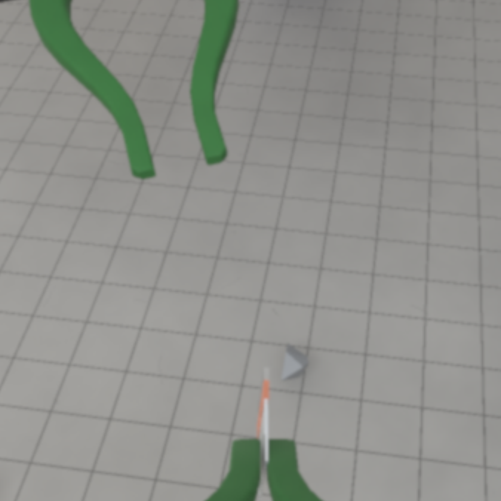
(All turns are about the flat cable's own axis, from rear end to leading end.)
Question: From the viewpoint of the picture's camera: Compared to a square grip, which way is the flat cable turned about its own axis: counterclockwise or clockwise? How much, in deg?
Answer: clockwise, 6°
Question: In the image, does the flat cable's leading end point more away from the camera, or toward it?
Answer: away
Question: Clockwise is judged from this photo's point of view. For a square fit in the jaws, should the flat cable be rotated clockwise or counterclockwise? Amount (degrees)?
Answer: counterclockwise, 6°
